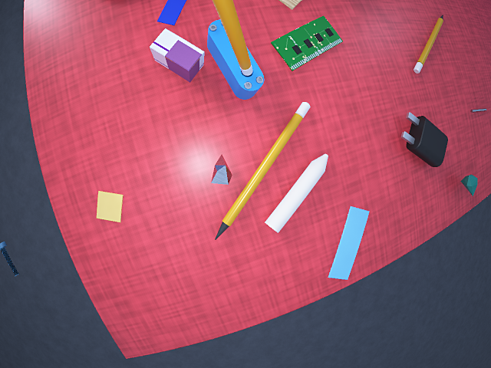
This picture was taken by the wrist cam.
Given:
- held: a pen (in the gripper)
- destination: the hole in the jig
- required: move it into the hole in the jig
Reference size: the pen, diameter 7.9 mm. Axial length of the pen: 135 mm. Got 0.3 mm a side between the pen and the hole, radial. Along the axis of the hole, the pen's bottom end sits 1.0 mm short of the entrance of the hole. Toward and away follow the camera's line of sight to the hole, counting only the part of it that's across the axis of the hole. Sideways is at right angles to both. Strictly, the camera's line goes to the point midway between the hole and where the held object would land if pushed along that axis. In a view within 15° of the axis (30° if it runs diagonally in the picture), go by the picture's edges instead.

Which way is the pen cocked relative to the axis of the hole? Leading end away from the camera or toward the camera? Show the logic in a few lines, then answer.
Leading end at [247, 71]
50 mm back along its center line: [237, 40]
If it were straight, that would be at [263, 41]
The difference has a component of 9.9 px toward the camera
At about 1.57 px/mm, that's 9.9 / 1.57 = 6.3 mm
Its back end leans asin(6.3 / 50) = 7° that way, so its leading end points away from the camera
=> away
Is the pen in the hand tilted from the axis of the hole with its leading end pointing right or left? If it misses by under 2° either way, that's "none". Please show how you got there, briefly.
Leading end at [247, 71]
50 mm back along its center line: [237, 40]
If it were straight, that would be at [263, 41]
The difference has a component of 23.5 px left
At about 1.84 px/mm, that's 23.5 / 1.84 = 12.8 mm
Its back end leans asin(12.8 / 50) = 15° that way, so its leading end points right
=> right
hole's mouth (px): [247, 71]
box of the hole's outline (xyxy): [241, 65, 253, 76]
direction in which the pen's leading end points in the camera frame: [0.12, -0.08, 0.99]
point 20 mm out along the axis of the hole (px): [252, 61]
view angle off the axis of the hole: 22°
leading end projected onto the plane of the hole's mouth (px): [247, 71]
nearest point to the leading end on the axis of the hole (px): [247, 70]
